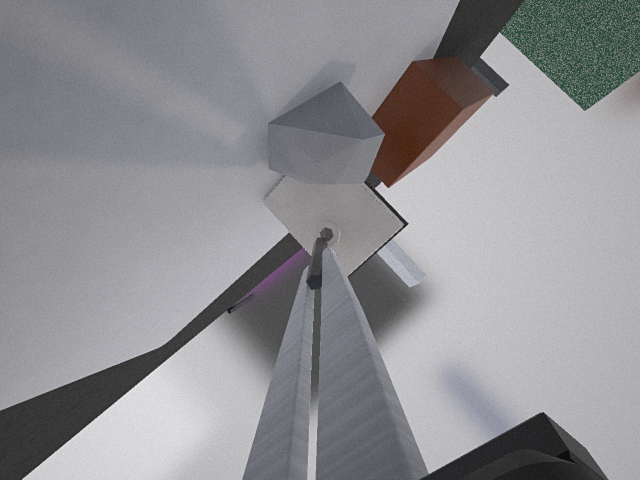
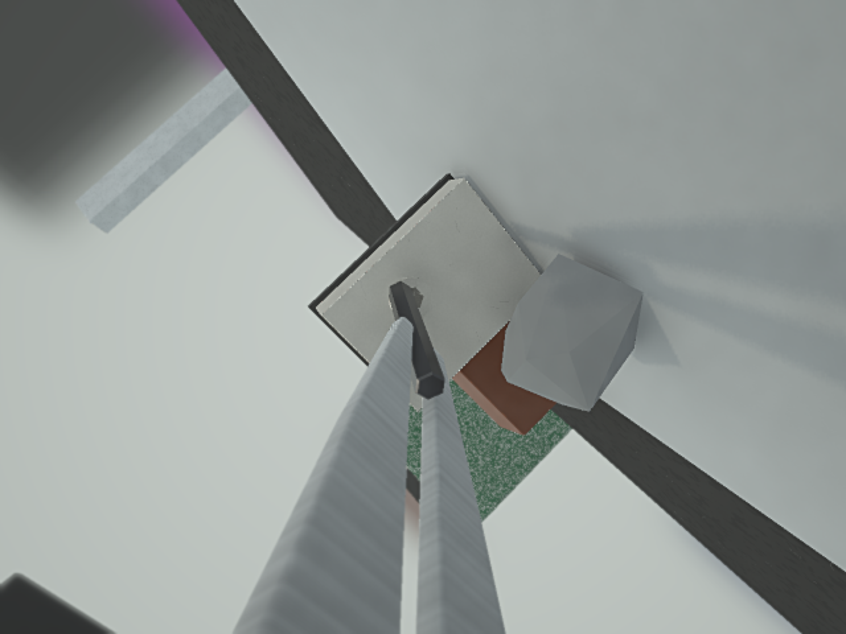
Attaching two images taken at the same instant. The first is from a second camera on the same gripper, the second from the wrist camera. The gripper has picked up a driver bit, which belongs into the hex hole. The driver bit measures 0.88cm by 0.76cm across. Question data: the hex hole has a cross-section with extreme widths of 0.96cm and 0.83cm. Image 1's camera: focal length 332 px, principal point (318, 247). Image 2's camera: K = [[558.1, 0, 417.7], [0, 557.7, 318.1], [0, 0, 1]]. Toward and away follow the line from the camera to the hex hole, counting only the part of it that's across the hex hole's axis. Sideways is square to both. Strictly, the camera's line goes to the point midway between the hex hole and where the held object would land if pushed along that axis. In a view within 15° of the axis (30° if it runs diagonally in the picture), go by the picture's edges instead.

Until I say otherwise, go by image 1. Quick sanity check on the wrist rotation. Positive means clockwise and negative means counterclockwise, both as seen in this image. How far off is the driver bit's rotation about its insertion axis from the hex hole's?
-15°
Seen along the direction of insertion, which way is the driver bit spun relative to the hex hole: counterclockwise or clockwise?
It's spun counterclockwise.
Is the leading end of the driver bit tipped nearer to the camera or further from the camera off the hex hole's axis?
further
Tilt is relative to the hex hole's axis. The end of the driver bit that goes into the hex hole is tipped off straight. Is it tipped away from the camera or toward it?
away
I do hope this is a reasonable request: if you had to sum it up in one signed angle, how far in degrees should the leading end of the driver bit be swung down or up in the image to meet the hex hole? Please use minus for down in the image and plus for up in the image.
-12°
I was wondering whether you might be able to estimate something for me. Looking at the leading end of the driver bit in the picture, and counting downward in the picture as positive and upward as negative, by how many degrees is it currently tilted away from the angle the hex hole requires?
-12°
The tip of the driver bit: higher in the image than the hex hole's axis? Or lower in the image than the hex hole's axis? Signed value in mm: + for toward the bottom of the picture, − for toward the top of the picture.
4
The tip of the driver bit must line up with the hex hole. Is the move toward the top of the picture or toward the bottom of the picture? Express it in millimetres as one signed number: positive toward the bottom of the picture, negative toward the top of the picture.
-4
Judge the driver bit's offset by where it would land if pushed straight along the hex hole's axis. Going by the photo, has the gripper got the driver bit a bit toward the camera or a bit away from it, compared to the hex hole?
A bit away from the camera, 5 mm.
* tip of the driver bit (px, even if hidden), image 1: (320, 243)
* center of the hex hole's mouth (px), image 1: (326, 234)
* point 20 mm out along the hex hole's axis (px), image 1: (316, 238)
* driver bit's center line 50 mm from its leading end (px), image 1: (317, 270)
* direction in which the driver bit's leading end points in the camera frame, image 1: [0.04, -0.28, 0.96]
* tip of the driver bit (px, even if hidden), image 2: (399, 291)
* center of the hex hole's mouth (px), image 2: (411, 299)
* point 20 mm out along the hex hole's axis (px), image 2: (427, 307)
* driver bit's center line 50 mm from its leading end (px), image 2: (421, 358)
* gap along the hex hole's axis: 2 mm
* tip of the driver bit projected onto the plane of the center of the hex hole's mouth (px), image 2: (397, 290)
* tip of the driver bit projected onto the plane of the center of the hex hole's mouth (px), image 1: (321, 242)
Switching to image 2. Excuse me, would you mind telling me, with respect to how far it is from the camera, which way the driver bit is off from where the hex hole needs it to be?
Too near the camera
